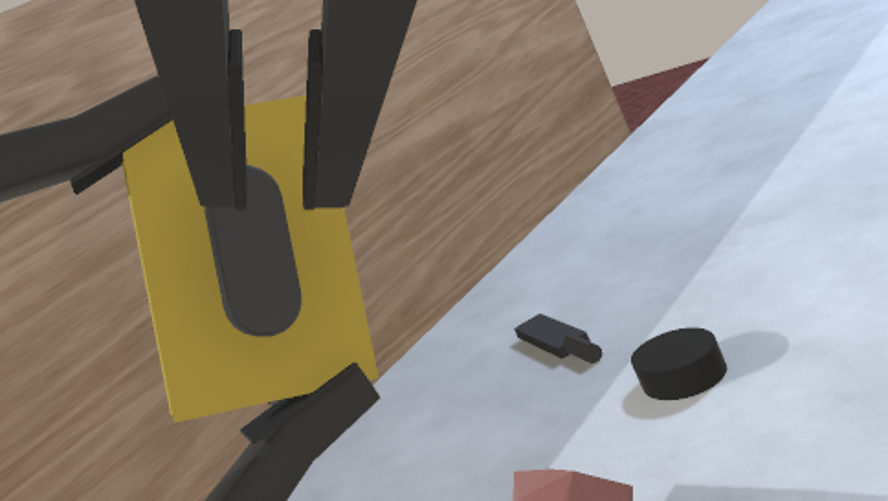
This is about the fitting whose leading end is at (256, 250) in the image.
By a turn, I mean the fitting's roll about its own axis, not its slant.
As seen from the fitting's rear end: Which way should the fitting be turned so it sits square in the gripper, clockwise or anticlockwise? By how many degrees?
clockwise, 24°
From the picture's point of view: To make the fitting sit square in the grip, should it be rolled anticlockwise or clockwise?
anticlockwise
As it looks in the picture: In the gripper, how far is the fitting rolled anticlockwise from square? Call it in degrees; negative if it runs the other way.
-24
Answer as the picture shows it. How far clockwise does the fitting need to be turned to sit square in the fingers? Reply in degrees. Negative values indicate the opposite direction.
-24
